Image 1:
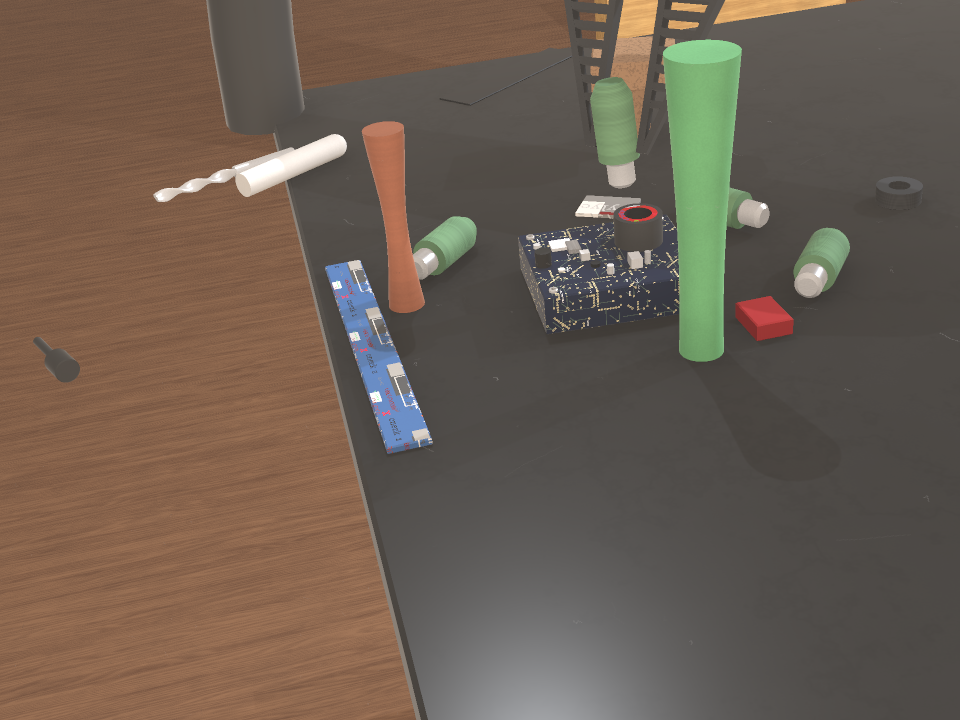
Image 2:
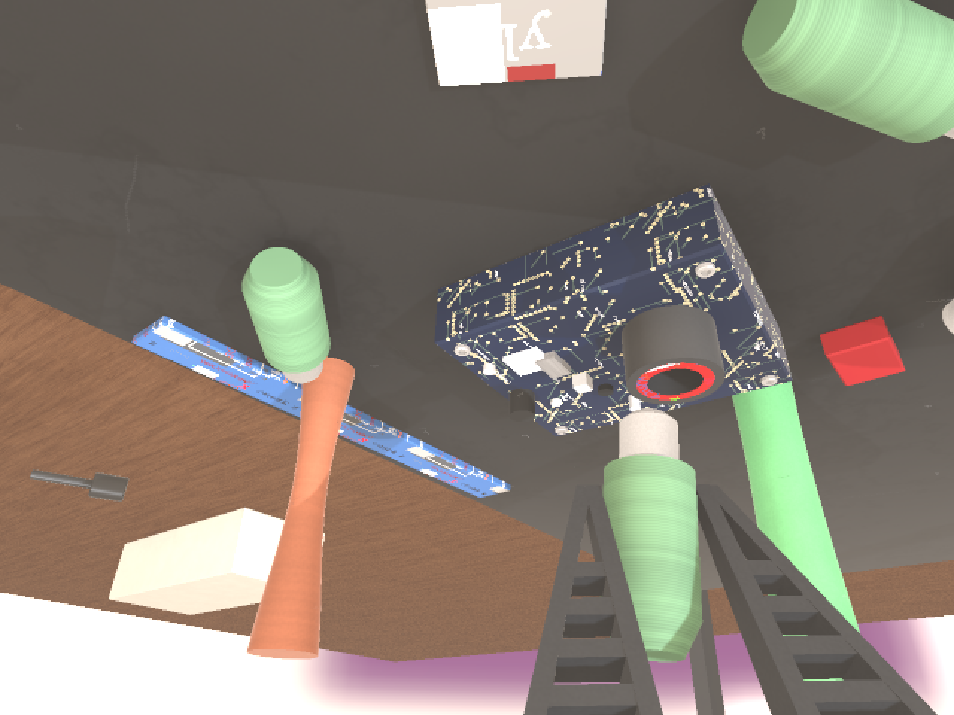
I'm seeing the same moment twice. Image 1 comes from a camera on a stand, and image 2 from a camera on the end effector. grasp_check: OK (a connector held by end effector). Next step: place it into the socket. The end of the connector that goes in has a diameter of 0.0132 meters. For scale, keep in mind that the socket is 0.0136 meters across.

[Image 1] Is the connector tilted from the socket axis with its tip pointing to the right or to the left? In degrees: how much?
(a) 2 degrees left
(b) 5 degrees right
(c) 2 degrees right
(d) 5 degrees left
b

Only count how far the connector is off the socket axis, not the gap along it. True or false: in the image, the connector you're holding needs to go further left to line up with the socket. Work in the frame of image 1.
False

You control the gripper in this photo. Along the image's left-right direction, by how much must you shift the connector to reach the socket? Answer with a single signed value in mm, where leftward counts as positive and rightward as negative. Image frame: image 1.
-6.9 mm

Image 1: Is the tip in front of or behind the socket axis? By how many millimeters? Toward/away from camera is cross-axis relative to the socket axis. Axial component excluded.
behind, 7.4 mm

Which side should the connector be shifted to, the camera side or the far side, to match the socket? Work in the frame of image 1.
The camera side, 7.4 mm.

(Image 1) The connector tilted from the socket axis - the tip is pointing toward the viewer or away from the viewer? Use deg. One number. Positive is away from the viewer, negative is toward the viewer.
-2

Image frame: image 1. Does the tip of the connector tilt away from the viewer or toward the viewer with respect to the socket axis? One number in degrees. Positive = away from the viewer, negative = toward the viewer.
-2
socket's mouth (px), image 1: (637, 213)
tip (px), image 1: (622, 184)
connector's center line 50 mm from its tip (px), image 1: (609, 85)
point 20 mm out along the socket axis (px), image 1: (636, 175)
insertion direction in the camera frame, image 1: [0.09, 0.85, 0.51]
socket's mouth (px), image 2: (675, 382)
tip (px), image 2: (648, 417)
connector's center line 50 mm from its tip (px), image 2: (650, 645)
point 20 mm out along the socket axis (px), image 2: (686, 457)
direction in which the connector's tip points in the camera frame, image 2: [0.12, -0.84, 0.52]
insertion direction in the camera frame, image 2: [0.03, -0.85, 0.52]
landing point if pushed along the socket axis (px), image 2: (642, 372)
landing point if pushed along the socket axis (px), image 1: (623, 207)

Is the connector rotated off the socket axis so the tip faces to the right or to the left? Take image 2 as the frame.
right

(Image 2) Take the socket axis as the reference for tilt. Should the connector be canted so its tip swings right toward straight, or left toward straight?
Left
